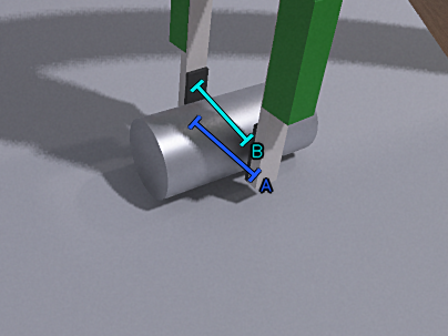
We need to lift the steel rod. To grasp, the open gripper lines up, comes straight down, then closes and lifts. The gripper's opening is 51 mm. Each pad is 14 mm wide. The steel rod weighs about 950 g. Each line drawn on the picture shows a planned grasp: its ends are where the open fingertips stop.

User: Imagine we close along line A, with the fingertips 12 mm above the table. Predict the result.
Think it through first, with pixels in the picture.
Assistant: Open fingertips: (194, 122) and (254, 175)
Way in: clear.
The fingers overlap it by 29 mm from their tips.
Width at the pads: 42 mm
Once gripped, the pads press on it head-on.
Weight: about 950 g
Center of mass: (223, 134), 1 mm horizontally from the middle of where it's gripped
The pads can hold that.
Answer: It's held firmly, and lifts cleanly.
